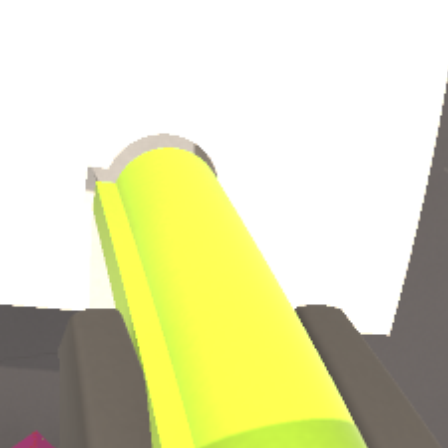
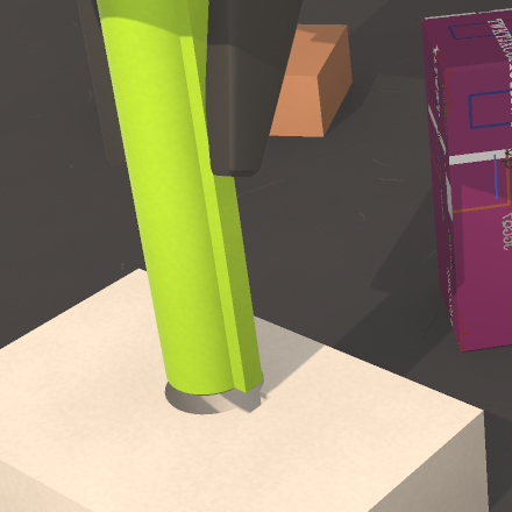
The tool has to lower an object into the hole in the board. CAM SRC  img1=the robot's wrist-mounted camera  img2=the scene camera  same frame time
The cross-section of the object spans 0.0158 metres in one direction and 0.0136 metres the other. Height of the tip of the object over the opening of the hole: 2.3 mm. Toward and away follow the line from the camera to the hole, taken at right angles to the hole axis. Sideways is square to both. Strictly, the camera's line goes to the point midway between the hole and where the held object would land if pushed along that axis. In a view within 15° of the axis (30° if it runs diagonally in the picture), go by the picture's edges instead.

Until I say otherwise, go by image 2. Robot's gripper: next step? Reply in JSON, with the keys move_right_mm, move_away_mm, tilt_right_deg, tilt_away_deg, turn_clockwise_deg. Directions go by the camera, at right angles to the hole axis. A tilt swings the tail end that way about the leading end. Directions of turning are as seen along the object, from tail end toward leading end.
{"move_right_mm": 0.0, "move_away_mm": -0.2, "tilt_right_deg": 0, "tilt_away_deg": 0, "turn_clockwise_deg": 0}

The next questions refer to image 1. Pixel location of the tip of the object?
[165, 199]

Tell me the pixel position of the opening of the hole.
[161, 191]

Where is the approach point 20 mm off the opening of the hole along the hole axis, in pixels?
[190, 256]

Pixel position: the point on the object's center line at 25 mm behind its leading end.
[202, 287]

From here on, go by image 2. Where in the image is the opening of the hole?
[214, 384]

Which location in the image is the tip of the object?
[212, 371]

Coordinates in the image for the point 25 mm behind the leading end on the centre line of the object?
[189, 229]

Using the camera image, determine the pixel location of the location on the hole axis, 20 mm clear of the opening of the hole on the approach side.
[195, 273]

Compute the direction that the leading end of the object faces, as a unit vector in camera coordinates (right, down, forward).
[0.03, 0.86, 0.50]

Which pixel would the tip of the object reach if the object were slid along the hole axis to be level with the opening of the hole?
[214, 383]

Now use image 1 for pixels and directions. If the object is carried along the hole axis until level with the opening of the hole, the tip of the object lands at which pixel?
[162, 192]
